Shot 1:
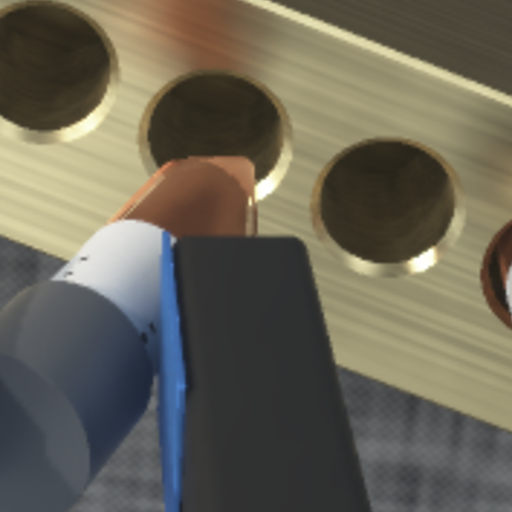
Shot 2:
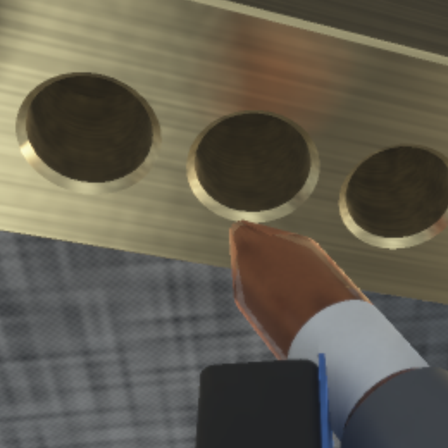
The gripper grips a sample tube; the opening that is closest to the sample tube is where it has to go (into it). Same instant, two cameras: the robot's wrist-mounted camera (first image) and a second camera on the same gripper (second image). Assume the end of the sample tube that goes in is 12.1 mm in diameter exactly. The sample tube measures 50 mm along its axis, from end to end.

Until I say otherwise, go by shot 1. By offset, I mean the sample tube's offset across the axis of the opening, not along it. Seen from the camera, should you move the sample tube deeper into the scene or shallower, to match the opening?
Deeper
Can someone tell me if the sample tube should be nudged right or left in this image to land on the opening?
It should be nudged left.
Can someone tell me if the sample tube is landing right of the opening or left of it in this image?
It's landing right of it.
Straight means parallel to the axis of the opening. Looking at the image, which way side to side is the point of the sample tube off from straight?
Right
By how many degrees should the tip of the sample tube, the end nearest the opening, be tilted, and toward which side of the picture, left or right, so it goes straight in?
22.0° to the left
